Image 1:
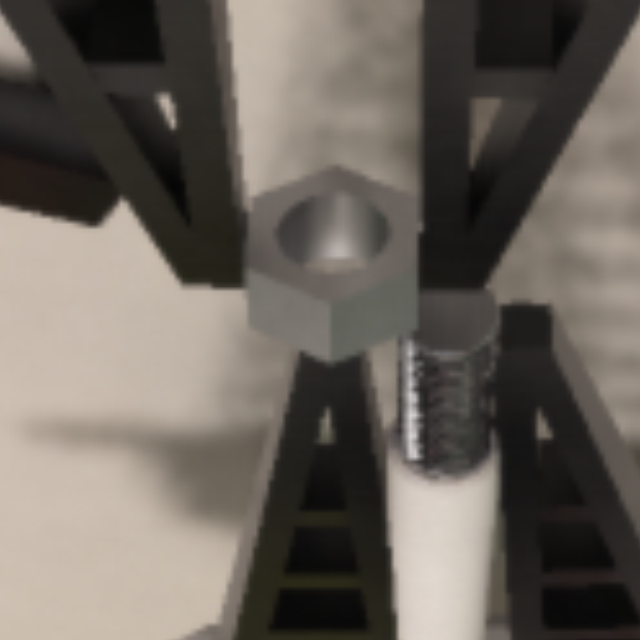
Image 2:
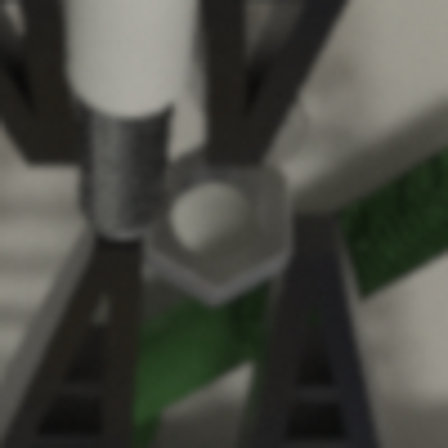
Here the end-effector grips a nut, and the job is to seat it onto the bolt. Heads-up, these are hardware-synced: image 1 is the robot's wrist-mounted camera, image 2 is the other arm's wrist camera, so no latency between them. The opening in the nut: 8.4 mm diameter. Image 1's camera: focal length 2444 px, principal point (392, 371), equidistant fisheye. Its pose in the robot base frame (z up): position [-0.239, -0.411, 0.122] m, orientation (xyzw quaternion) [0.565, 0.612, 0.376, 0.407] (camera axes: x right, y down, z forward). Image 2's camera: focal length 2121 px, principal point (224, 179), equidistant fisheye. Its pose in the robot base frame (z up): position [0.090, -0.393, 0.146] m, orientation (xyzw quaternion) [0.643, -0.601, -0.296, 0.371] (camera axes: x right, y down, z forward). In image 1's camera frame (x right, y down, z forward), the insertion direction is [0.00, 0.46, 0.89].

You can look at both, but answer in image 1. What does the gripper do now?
Swing the nut's tail end 14.9 degrees to the near side, pivoting on its leading end. Move the nut 8.7 mm right. Then slide it straight on.
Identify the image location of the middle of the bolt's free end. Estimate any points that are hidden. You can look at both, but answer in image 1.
(449, 312)
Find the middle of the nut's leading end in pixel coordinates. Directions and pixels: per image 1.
(335, 295)
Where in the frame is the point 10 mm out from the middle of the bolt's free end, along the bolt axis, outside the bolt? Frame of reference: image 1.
(451, 246)
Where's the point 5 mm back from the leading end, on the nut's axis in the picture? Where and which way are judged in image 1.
(333, 249)
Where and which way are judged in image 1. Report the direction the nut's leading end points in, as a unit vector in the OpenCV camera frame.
[0.01, 0.67, 0.74]
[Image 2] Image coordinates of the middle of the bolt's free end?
(121, 200)
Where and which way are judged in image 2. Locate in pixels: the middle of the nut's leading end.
(218, 211)
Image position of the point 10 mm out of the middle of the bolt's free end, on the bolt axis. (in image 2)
(118, 251)
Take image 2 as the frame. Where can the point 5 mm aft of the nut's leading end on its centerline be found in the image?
(215, 223)
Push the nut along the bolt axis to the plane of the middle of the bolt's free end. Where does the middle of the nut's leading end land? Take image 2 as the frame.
(219, 201)
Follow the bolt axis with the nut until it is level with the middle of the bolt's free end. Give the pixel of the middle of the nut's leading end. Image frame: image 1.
(336, 308)
